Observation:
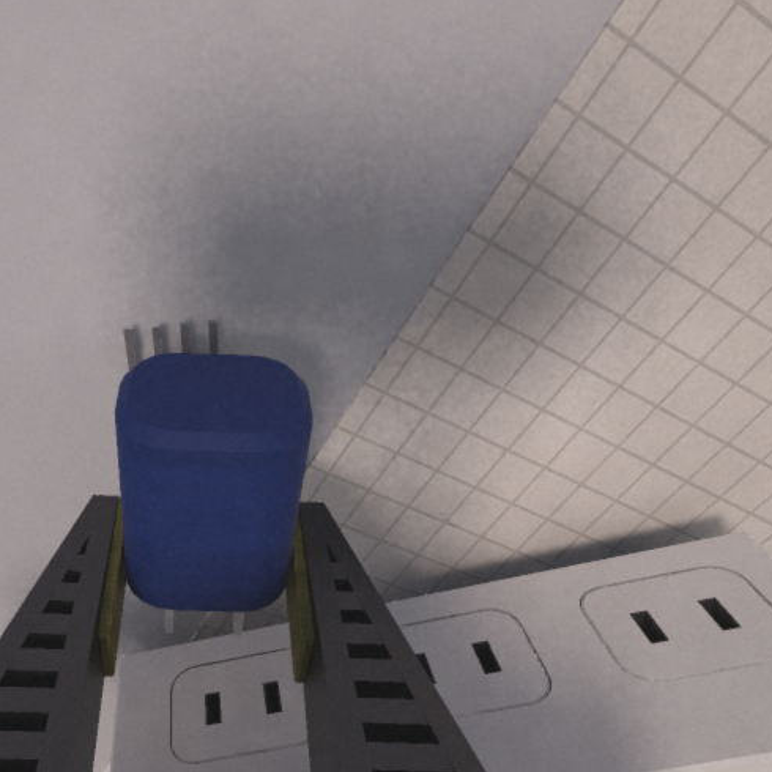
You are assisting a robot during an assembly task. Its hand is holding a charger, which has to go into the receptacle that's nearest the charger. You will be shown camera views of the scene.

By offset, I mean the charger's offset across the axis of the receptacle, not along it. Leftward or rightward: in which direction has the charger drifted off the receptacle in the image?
Leftward
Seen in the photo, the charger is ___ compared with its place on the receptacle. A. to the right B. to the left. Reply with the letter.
B
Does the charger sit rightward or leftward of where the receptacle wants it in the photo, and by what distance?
Leftward, 1.9 mm
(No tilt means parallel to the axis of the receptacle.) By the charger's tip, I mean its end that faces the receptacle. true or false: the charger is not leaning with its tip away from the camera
false
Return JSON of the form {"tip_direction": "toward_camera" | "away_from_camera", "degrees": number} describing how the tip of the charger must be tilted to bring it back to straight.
{"tip_direction": "toward_camera", "degrees": 9}
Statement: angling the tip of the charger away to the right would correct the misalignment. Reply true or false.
true
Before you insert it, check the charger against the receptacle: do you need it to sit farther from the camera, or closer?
Closer
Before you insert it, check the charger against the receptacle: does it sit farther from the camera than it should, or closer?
Farther
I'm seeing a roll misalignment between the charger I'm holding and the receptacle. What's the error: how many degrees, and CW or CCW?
3° CW
